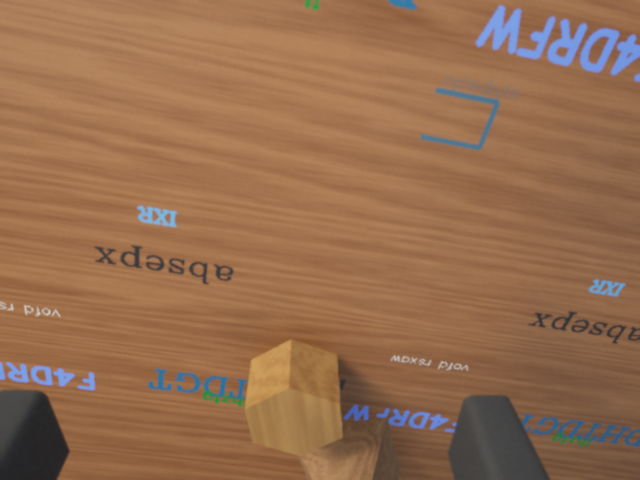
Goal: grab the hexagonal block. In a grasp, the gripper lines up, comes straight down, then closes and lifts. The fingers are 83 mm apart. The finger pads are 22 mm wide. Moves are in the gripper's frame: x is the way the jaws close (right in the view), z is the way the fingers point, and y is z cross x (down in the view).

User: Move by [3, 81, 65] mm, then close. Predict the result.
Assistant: It's held firmly, and lifts cleanly.
